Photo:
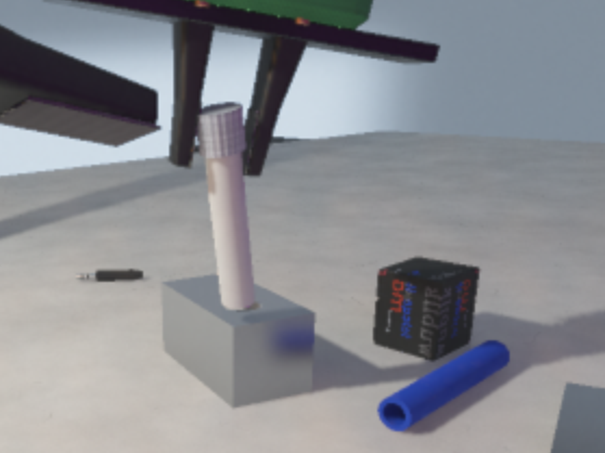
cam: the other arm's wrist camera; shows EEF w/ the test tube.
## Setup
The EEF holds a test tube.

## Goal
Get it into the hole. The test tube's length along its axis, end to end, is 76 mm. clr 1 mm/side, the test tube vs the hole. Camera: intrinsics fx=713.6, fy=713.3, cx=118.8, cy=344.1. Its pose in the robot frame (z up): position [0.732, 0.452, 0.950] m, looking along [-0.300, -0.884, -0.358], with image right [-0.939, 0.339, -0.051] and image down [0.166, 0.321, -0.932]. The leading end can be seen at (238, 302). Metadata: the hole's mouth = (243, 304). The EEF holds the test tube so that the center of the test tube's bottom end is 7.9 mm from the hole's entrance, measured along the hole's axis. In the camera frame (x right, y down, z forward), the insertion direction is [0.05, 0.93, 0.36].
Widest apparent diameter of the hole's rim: 36 px
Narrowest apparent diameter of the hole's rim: 11 px
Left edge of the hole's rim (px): (225, 304)
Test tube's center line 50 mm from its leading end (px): (225, 181)
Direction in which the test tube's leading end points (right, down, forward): [0.18, 0.85, 0.49]
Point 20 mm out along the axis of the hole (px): (243, 259)
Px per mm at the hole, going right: 2.4
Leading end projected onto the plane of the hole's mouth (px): (238, 321)
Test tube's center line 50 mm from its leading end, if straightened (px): (239, 174)
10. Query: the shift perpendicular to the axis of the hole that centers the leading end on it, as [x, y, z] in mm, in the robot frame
[-12.1, -18.0, 0.0]
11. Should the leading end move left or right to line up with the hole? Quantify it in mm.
Right, 1.9 mm
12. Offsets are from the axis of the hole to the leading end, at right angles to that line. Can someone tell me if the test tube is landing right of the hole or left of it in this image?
It's landing left of it.
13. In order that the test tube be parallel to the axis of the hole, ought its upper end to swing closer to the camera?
No
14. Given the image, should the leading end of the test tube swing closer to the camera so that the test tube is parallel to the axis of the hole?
Yes
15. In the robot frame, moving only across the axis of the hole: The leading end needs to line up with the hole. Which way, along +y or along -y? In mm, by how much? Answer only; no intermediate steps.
-y, 18.0 mm
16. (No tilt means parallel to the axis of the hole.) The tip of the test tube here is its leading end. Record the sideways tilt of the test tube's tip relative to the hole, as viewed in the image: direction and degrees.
Right, 6°
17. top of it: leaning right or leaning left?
left
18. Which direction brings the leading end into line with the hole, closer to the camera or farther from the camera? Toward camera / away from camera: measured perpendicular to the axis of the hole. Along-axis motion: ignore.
Farther
